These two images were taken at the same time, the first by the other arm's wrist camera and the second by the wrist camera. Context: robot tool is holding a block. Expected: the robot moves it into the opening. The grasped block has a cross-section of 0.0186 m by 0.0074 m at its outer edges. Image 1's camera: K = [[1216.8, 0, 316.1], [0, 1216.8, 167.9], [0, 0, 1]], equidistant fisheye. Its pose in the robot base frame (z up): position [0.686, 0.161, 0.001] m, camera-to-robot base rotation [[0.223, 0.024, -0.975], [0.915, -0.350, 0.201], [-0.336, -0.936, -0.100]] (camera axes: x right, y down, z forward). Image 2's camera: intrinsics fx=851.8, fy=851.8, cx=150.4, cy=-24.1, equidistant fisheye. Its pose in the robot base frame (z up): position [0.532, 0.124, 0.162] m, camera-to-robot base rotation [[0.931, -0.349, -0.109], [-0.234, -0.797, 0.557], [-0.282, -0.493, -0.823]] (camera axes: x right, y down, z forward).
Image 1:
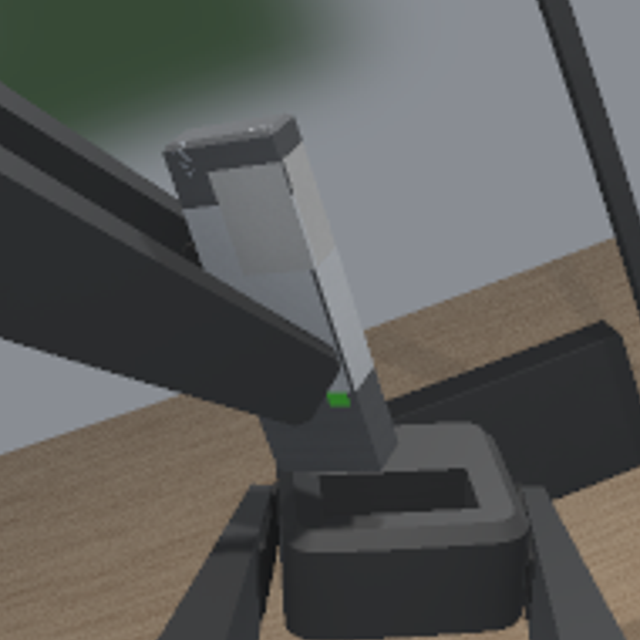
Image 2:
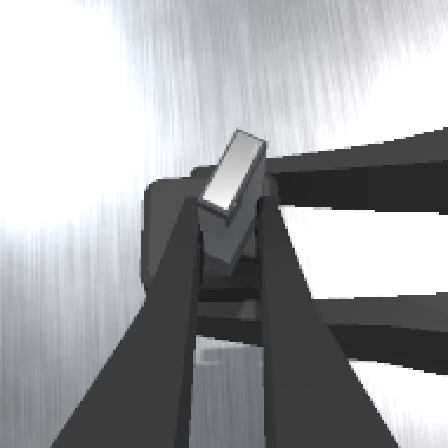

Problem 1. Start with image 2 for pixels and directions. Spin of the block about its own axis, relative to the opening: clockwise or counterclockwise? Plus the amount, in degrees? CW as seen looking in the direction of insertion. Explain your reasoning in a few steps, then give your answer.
Across its tip, its midline runs from [223, 237] to [242, 246]
Matched to the opening, that would run from [222, 242] to [243, 241]
So it's rolled about 29° clockwise
=> 29° clockwise
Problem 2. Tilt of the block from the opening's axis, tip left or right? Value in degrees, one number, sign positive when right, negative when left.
-2
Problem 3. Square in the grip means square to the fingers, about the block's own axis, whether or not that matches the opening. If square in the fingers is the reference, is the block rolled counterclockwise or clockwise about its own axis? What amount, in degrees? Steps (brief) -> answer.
Across its tip, its midline runs from [223, 237] to [242, 246]
Square in the fingers, that would run from [222, 242] to [243, 242]
So it's rolled about 27° clockwise
=> 27° clockwise
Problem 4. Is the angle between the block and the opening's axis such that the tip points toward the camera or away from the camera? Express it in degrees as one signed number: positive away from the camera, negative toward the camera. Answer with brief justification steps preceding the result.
If it were straight, the block would be seen about 32° from end-on
It's seen about 15° from end-on
Its back end leans 32 - 15 = 17° toward the camera, so its tip points away from the camera
=> 17
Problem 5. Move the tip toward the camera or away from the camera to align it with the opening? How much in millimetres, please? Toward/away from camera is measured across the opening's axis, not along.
9.4 mm away
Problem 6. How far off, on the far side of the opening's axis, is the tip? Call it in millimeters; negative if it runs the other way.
-9.4
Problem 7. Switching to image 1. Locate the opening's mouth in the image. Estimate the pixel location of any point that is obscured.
[397, 491]
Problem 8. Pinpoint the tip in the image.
[339, 460]
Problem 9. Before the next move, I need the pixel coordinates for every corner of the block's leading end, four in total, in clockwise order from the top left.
[300, 450], [393, 450], [380, 471], [286, 471]
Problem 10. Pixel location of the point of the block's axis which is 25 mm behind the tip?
[292, 325]
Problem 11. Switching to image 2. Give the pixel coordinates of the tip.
[232, 242]
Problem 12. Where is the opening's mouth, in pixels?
[233, 225]
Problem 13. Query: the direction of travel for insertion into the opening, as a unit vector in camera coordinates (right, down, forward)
[0.13, 0.76, 0.64]
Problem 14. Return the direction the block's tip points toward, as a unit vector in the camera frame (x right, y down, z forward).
[0.09, 0.55, 0.83]
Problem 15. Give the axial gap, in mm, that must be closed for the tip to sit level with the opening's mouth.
6.1 mm
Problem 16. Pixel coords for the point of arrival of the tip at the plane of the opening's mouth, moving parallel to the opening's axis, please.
[233, 253]
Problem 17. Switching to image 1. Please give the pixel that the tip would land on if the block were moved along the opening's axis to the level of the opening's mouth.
[339, 494]
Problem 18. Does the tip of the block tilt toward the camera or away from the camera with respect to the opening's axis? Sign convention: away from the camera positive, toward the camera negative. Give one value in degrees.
4
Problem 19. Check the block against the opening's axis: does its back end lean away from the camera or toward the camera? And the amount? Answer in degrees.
4° toward
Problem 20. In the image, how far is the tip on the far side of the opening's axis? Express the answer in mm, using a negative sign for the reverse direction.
-0.8
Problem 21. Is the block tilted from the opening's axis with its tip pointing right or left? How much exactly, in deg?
16° right
